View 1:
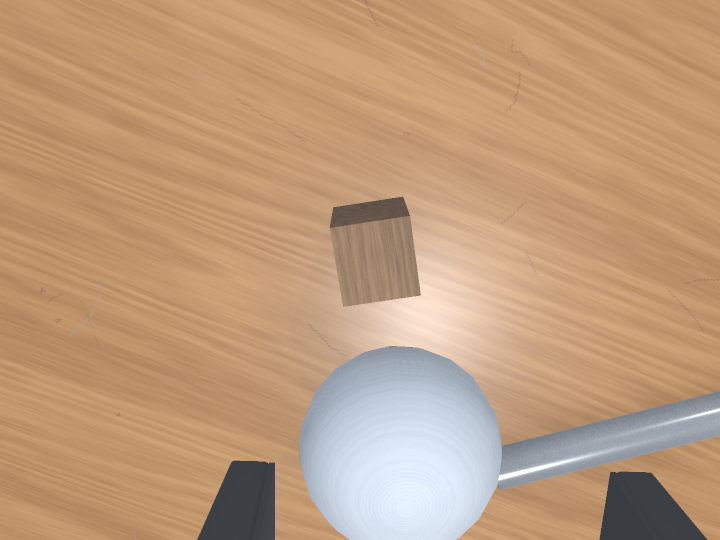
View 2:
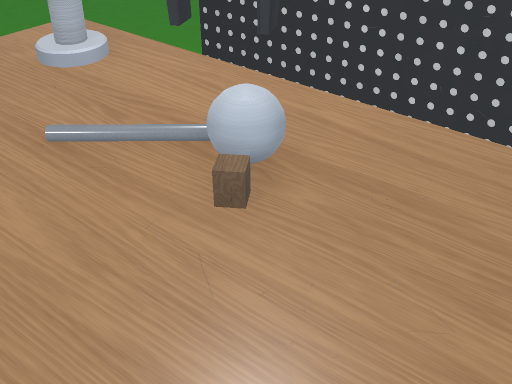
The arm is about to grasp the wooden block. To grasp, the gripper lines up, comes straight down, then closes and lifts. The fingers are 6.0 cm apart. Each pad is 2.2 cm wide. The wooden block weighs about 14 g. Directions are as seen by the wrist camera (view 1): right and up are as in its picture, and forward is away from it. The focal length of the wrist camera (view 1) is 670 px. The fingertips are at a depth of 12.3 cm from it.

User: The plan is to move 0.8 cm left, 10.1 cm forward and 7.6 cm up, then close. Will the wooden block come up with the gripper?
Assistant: No

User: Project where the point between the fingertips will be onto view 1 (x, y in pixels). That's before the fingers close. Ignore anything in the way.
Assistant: (380, 179)

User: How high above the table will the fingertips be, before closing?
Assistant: 1.9 cm
